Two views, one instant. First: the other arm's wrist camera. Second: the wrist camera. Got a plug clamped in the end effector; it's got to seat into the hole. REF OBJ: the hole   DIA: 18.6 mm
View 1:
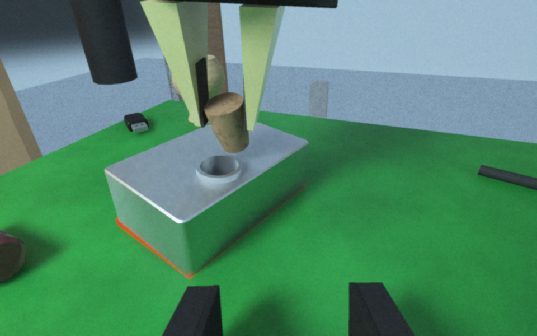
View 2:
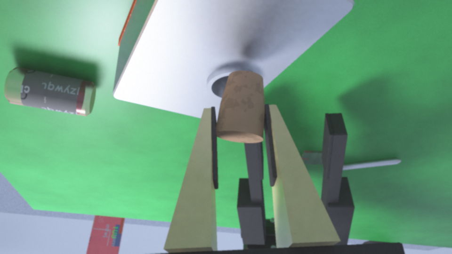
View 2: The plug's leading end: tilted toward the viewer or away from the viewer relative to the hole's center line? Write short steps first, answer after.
If it were straight, the plug would be seen about 54° from end-on
It's seen about 67° from end-on
Its back end leans 67 - 54 = 13° away from the viewer, so its leading end points toward the viewer
Answer: toward
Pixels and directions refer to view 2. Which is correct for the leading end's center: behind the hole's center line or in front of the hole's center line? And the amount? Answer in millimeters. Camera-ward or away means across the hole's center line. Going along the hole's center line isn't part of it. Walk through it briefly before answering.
View 2: leading end at [245, 77], hole at [232, 87]
View 1: leading end at [236, 144], hole at [219, 165]
Let g be the gap along the axis, d the offset away from view 2's camera, and s the offset to the right in view 2
s ≈ 6.0 mm
In view 2 it looks -3.6 mm out along the axis: 0.82 g + 0.57 d - 0.01 s = -3.6
In view 1 it looks 10.2 mm out along the axis: 0.85 g - 0.51 d - 0.13 s = 10.2
Solving: g = 4.9 mm, d = -13.3 mm
Answer: 13.3 mm in front
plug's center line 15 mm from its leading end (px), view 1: [228, 120]
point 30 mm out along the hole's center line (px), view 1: [215, 106]
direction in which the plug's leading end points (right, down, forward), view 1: [0.17, 0.70, 0.69]
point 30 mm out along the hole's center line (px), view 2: [235, 149]
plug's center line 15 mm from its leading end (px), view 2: [241, 113]
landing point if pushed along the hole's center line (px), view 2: [245, 68]
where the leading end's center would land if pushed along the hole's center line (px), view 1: [236, 152]
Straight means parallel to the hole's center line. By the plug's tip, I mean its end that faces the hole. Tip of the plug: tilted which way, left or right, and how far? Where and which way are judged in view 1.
13° to the right
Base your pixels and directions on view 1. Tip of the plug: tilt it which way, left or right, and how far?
13° to the left
